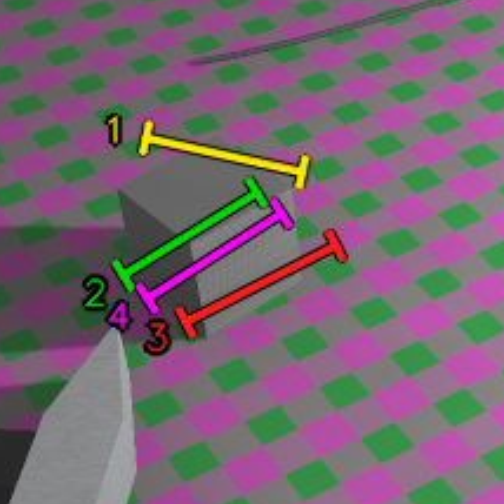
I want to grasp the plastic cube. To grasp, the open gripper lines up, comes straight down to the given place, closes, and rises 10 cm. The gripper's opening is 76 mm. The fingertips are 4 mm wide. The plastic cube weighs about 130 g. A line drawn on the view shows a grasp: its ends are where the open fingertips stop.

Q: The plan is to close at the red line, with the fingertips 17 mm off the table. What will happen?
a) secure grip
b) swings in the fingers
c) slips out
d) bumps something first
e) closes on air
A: c
